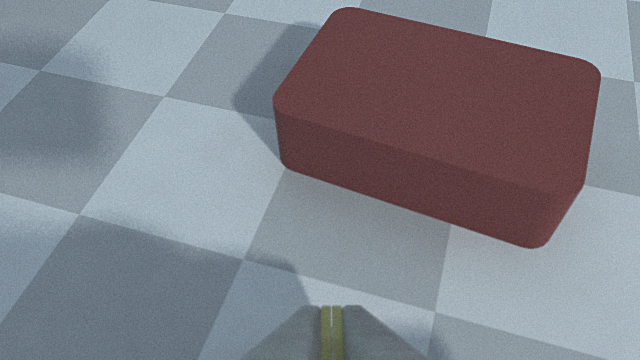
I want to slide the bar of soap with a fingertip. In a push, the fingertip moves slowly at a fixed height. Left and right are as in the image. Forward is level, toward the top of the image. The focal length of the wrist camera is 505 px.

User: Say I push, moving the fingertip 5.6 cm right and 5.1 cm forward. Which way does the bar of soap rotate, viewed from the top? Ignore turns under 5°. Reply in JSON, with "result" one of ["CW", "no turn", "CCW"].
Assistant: {"result": "CCW"}

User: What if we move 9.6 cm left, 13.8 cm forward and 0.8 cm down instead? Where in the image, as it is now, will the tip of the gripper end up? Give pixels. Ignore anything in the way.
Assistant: (80, 2)
